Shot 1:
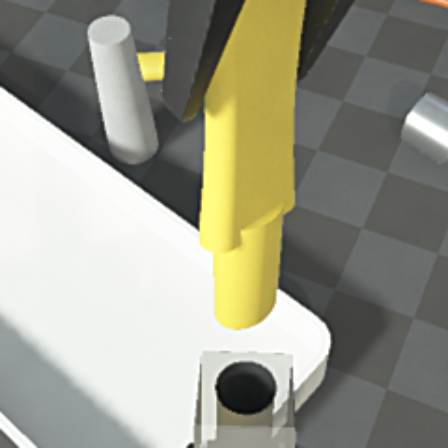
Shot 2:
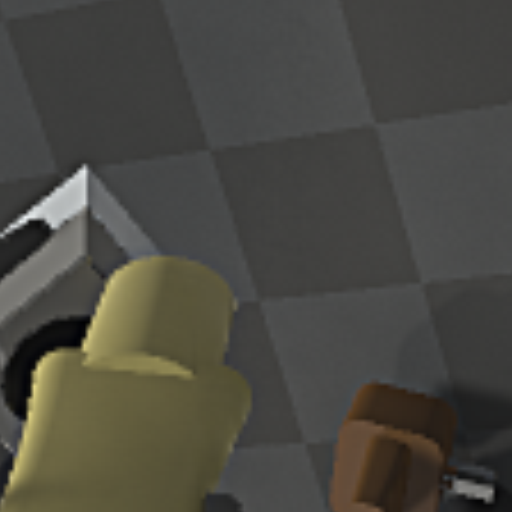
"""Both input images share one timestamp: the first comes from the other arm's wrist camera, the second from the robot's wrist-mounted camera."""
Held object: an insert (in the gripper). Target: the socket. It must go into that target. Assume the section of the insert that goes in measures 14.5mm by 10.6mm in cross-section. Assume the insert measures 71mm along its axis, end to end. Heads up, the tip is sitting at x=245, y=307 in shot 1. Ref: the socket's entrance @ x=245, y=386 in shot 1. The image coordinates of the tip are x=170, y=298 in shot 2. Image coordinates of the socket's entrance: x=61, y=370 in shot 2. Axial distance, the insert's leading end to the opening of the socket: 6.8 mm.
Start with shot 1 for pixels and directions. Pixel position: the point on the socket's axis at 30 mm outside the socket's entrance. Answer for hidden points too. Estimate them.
x=251, y=246

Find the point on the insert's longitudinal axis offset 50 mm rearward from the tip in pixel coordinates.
x=252, y=78

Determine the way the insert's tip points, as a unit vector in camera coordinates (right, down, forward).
[-0.02, 0.70, 0.72]

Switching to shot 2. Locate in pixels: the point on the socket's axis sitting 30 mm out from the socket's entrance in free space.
x=56, y=469

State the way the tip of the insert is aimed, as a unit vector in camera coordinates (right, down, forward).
[0.16, -0.32, 0.93]

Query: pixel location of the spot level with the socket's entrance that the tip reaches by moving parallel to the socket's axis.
x=167, y=281

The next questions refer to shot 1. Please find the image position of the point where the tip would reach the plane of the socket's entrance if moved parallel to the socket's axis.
x=244, y=334

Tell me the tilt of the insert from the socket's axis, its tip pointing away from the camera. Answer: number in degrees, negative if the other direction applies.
12

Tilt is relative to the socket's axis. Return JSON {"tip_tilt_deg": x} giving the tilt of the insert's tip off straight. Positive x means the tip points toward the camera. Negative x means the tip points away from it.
{"tip_tilt_deg": -12}

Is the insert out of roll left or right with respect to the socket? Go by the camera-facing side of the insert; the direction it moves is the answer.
Left

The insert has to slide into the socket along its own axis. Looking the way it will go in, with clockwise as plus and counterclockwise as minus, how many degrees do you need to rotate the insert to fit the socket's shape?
-42°

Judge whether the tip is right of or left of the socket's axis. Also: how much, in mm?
Left, 0.6 mm

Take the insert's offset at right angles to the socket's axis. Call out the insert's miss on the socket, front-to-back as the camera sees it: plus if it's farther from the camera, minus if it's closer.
+16.1 mm
